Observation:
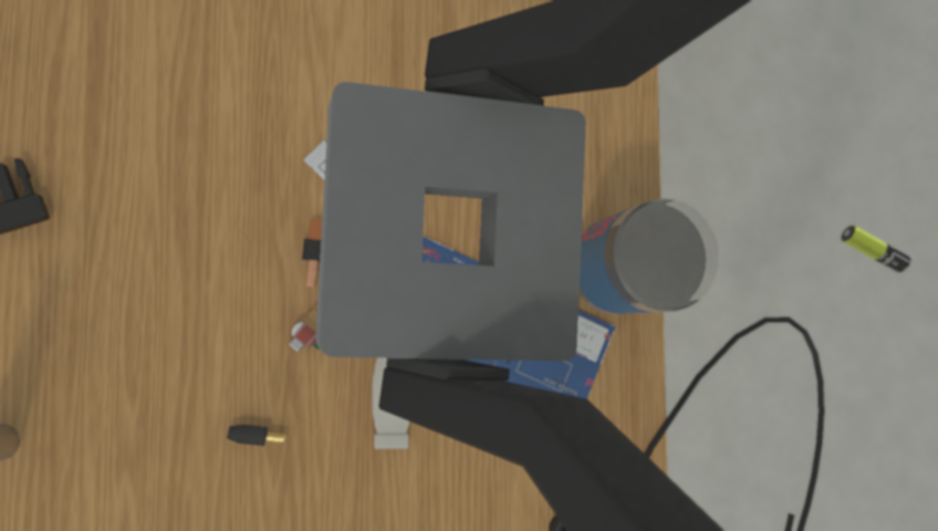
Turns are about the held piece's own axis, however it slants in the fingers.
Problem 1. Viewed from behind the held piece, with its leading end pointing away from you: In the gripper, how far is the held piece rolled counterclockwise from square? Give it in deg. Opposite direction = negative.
+5
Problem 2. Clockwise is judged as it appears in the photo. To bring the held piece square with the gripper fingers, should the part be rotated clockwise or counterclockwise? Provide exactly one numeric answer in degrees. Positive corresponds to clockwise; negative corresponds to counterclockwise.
+5
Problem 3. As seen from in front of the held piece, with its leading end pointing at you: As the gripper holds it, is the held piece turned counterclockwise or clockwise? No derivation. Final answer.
Clockwise
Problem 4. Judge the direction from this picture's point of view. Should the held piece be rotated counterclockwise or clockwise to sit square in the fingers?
Clockwise
